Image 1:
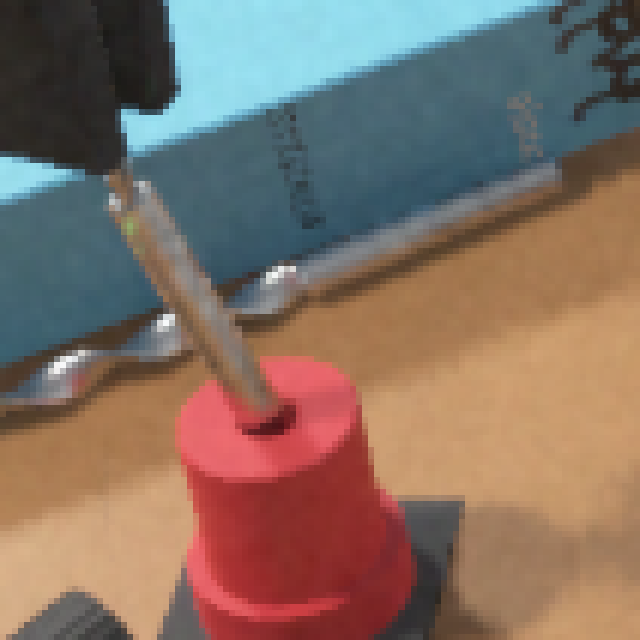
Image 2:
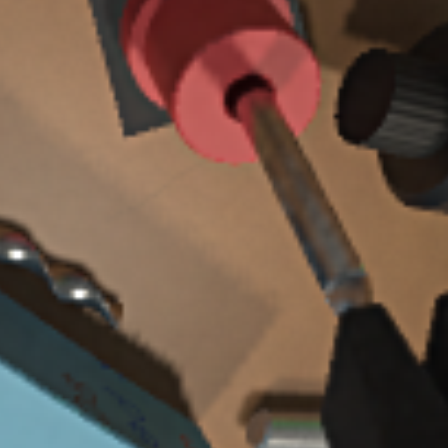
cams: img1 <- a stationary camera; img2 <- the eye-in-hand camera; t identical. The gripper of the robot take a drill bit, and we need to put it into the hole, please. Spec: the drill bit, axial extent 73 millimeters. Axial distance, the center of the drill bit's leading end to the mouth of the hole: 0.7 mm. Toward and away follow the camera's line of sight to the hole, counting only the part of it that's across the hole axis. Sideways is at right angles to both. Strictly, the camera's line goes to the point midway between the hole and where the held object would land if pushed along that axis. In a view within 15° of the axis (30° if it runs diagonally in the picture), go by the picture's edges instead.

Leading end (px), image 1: x=261, y=413
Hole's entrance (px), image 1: x=268, y=415
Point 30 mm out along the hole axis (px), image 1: x=221, y=207
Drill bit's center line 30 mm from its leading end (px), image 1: x=138, y=212
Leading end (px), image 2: x=253, y=102
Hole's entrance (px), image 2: x=249, y=97
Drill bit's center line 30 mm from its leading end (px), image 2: x=339, y=271
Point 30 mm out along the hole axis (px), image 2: x=324, y=212
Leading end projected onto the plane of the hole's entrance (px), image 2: x=252, y=100
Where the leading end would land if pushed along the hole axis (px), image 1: x=262, y=418

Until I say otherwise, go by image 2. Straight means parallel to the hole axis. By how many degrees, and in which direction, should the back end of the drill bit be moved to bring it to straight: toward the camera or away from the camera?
15°, toward the camera

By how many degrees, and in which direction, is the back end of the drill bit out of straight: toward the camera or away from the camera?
15°, away from the camera

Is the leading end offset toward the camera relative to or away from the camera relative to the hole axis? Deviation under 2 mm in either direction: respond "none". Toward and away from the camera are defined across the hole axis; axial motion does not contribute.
none

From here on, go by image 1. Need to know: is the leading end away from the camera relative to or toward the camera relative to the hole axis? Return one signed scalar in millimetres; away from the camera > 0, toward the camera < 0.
-0.1
